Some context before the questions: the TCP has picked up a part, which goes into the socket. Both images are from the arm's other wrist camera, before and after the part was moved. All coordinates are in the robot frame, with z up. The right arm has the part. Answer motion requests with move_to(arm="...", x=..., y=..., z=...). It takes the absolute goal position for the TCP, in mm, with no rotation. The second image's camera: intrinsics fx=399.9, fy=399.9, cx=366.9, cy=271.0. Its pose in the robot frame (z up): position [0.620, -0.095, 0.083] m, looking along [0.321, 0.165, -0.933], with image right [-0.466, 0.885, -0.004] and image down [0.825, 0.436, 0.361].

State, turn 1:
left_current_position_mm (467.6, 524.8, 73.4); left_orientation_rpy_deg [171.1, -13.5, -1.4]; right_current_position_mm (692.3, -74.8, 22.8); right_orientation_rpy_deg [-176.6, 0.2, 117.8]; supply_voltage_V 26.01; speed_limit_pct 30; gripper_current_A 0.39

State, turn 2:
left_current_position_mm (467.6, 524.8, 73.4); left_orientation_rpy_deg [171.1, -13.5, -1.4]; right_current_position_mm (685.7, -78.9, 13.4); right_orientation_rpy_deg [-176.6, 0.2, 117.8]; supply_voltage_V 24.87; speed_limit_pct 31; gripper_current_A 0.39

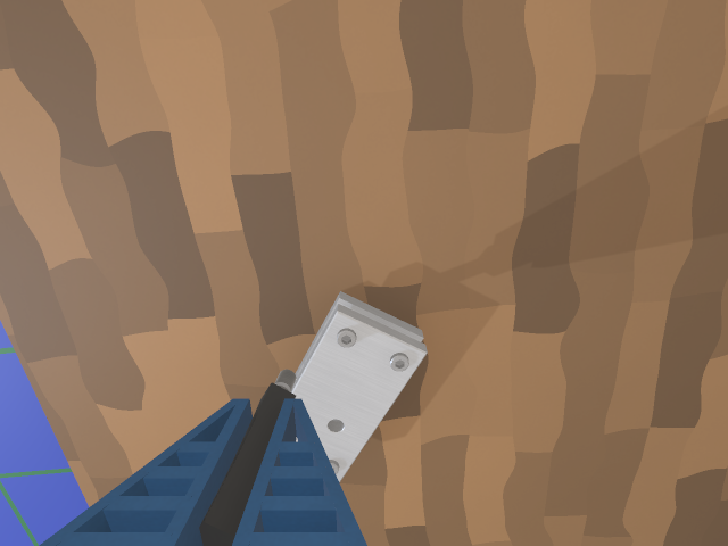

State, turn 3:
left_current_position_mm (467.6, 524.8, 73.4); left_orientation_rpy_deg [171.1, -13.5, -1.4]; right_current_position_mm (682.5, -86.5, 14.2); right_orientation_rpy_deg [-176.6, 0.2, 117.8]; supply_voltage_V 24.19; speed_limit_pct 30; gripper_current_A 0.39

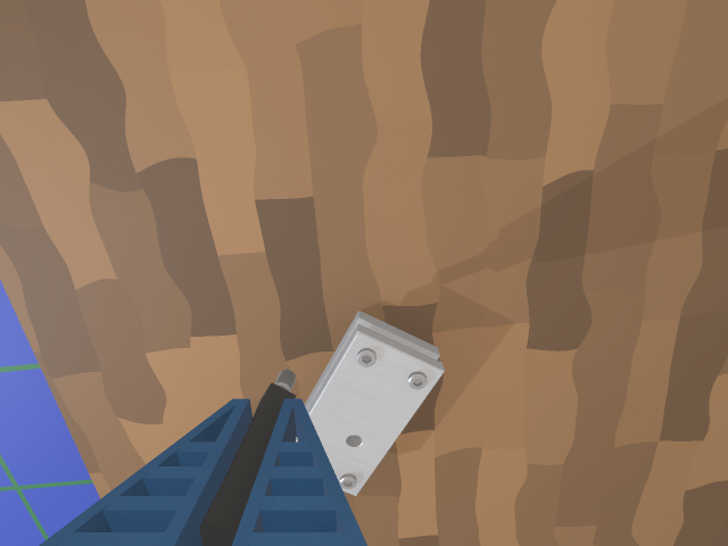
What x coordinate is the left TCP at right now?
467.6

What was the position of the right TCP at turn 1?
(692.3, -74.8, 22.8)

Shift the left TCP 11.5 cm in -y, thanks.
move_to(arm="left", x=467.6, y=409.8, z=73.4)
